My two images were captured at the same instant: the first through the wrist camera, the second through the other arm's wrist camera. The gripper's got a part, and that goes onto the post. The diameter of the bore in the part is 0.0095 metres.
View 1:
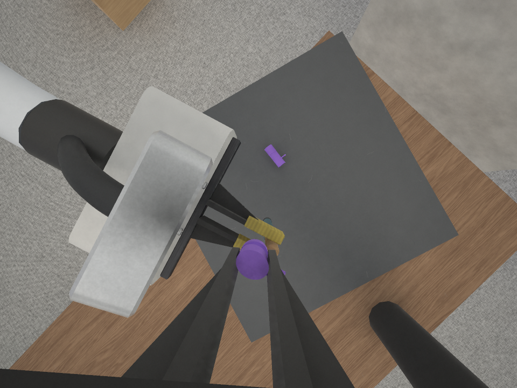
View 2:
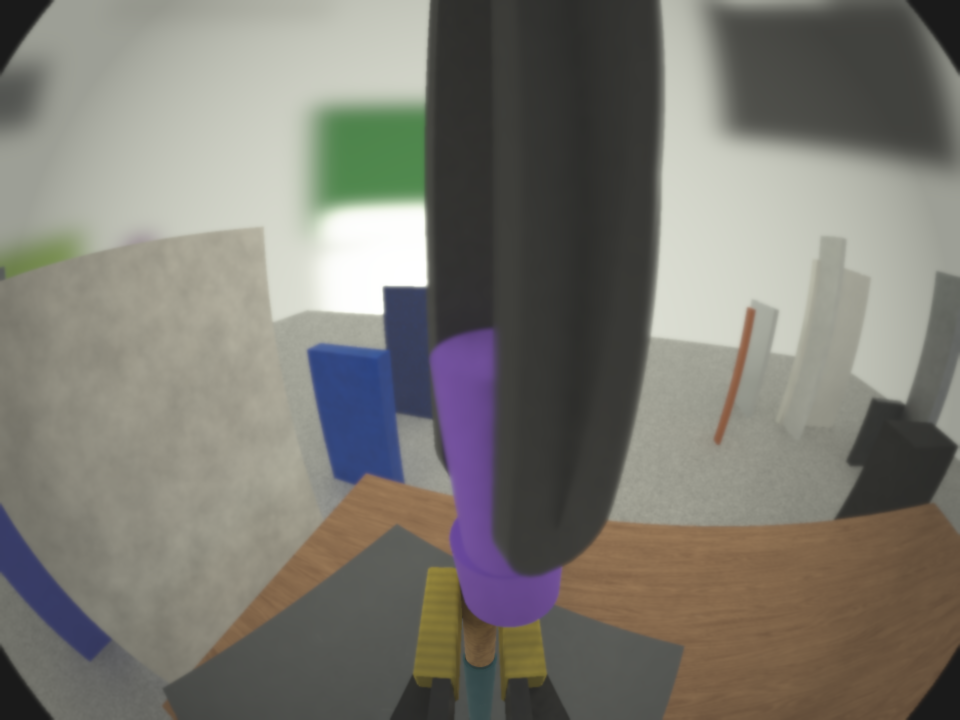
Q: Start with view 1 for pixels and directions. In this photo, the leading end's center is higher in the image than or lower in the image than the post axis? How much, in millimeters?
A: higher, 0.1 mm
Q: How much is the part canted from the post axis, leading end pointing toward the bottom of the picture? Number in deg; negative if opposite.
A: 6
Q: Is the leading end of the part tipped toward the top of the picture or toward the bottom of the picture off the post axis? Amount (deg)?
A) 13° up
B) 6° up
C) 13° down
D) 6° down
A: D
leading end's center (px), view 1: [254, 252]
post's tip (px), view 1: [272, 251]
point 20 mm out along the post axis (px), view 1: [274, 260]
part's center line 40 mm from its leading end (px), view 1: [252, 263]
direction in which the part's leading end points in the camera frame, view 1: [0.01, 0.08, 1.00]
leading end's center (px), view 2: [511, 587]
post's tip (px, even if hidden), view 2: [479, 553]
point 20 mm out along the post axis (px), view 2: [479, 476]
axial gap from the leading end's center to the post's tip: 2.1 mm
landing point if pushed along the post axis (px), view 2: [510, 593]
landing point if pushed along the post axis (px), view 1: [254, 251]
